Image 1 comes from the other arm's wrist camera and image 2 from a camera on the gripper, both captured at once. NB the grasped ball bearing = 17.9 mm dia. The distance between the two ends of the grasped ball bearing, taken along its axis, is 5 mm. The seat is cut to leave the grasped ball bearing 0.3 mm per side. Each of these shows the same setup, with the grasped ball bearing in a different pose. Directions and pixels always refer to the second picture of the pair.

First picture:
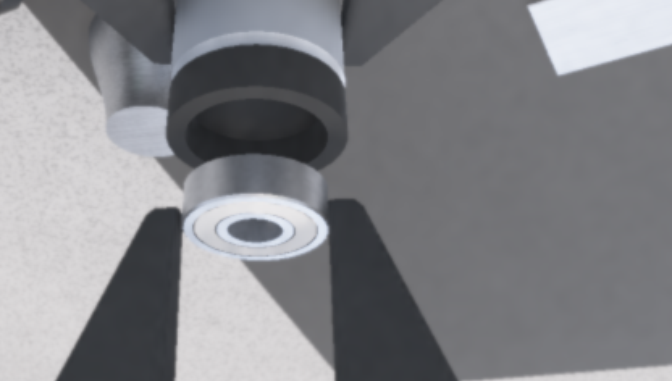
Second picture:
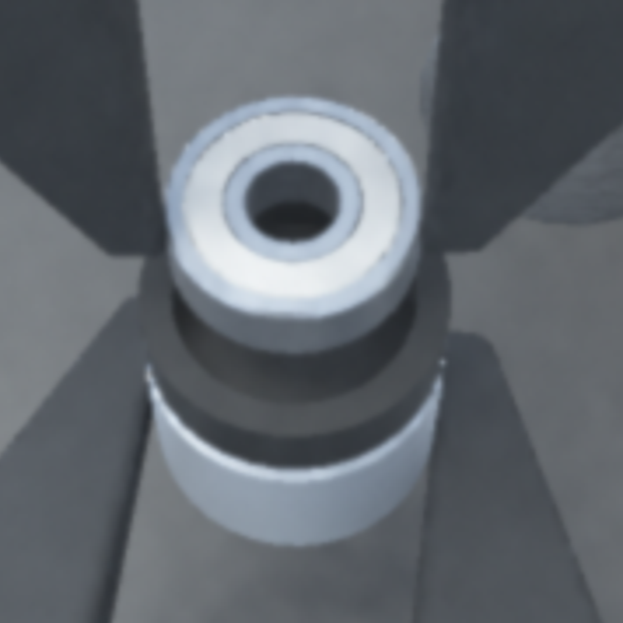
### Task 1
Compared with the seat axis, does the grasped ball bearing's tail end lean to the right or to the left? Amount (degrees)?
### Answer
0.0 deg
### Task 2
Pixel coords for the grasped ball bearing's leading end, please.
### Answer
(293, 241)
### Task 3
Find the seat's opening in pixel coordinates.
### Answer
(293, 292)
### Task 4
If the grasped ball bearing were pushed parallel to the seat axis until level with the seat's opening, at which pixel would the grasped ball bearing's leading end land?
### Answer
(293, 292)
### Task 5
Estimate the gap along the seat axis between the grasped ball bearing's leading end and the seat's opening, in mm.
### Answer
7.6 mm

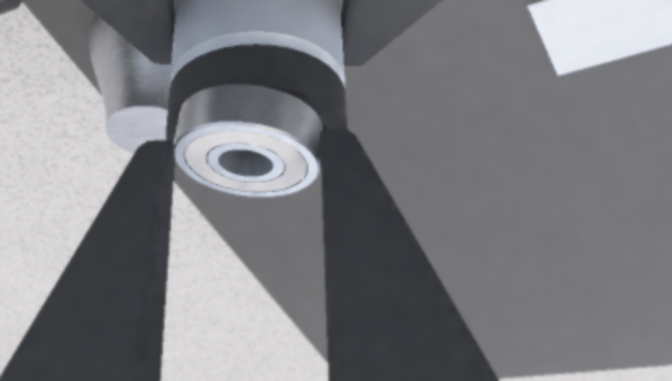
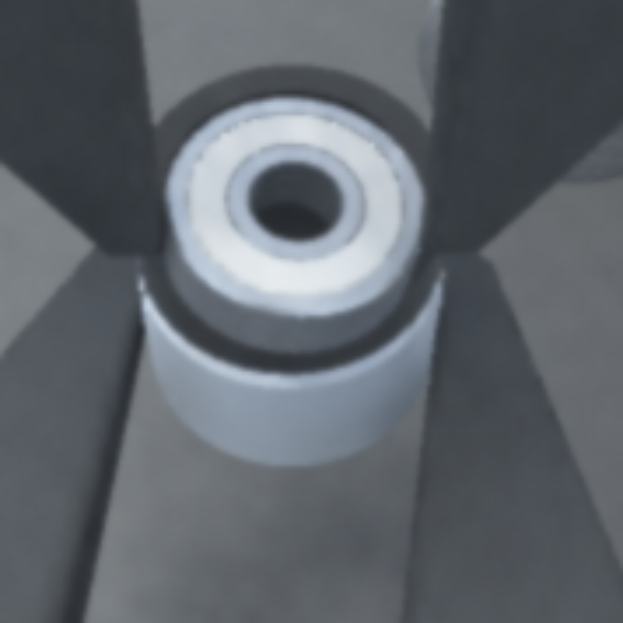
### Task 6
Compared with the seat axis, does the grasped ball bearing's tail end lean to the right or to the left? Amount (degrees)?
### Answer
right, 6.0 deg
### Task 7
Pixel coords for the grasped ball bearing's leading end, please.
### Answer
(288, 242)
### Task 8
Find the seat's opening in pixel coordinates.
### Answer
(288, 192)
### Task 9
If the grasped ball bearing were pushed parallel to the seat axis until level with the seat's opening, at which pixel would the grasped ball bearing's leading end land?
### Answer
(288, 250)
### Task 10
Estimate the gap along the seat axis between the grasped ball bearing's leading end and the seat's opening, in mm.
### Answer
1.1 mm

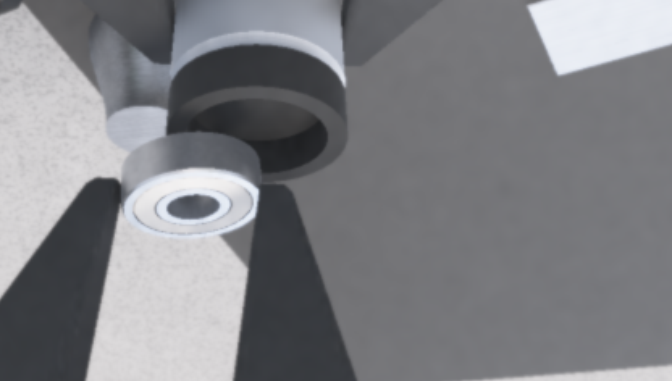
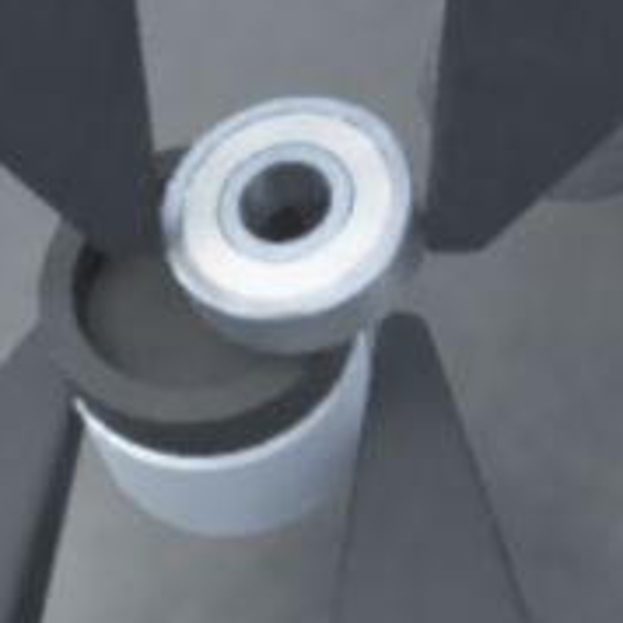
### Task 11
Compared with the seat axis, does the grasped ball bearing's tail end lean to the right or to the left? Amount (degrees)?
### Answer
left, 6.7 deg
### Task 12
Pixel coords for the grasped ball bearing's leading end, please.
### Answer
(302, 241)
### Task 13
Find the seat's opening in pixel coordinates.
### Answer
(193, 277)
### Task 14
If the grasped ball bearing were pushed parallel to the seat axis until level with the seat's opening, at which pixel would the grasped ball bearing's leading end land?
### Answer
(307, 268)
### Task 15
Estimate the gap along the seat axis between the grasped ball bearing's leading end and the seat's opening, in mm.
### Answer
4.0 mm

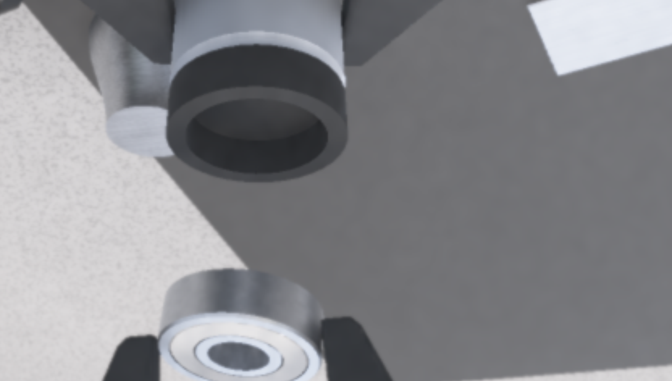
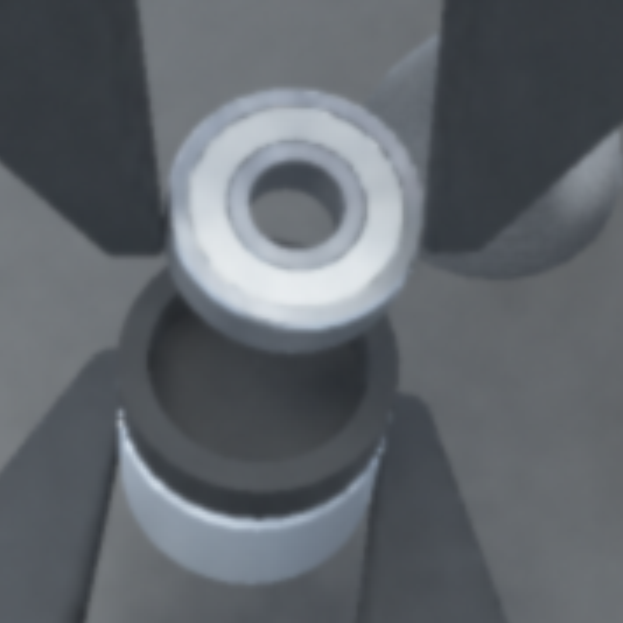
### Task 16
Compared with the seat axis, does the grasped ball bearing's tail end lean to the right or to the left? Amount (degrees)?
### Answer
right, 3.9 deg
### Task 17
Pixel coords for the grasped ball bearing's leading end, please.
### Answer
(287, 233)
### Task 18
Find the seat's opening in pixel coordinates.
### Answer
(258, 359)
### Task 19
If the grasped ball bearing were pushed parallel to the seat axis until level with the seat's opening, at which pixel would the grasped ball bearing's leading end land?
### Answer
(270, 376)
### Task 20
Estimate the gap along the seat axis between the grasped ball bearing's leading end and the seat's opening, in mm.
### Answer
23.4 mm
